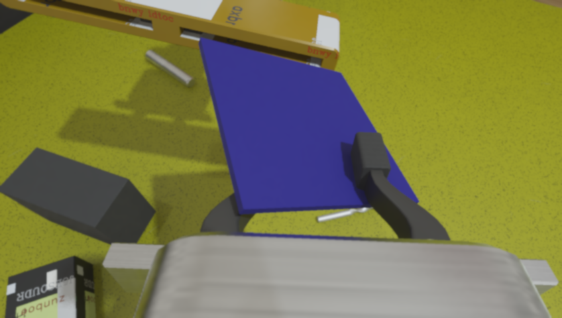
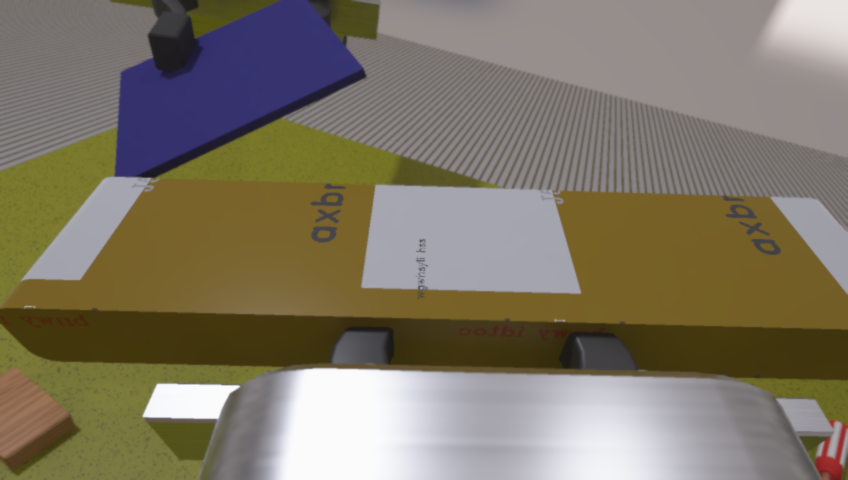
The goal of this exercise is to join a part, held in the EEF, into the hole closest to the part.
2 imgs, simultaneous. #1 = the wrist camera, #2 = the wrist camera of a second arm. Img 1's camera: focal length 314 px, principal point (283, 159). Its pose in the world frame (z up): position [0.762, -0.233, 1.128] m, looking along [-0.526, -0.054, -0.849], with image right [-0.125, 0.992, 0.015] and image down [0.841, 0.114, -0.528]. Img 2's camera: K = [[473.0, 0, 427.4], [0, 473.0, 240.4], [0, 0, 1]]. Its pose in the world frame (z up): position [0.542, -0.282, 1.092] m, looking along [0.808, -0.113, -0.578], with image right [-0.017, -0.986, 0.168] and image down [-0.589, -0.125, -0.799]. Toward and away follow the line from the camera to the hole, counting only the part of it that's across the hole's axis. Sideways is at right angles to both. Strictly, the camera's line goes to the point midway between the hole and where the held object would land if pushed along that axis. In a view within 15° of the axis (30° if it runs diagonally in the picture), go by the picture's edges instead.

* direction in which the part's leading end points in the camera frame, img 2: [0.41, 0.63, -0.66]
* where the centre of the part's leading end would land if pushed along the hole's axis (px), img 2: (220, 176)
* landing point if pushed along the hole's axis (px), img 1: (284, 36)
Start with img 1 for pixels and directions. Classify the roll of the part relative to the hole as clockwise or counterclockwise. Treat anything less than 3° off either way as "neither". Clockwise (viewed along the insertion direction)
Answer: clockwise
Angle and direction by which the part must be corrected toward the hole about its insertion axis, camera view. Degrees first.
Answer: 17° counterclockwise
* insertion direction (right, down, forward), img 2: [-0.01, 0.70, -0.71]
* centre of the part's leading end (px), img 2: (245, 129)
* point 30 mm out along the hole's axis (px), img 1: (238, 84)
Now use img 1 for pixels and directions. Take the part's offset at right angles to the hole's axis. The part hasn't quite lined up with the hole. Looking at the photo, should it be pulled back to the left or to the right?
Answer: It should be pulled back to the left.
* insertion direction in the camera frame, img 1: [0.12, -0.75, 0.65]
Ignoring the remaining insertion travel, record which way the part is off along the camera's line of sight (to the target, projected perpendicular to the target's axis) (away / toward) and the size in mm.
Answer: Toward, 11.3 mm
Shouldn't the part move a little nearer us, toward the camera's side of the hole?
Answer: No
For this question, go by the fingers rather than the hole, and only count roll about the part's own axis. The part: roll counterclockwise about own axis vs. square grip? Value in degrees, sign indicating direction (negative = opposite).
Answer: -26
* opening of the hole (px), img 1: (251, 47)
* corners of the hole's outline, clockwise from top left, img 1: (179, 26), (323, 59), (320, 67), (180, 36)
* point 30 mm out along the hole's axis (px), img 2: (315, 140)
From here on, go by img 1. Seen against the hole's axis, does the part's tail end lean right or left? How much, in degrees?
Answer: right, 25°
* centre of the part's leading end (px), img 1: (278, 59)
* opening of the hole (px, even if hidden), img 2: (292, 209)
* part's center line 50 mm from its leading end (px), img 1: (319, 150)
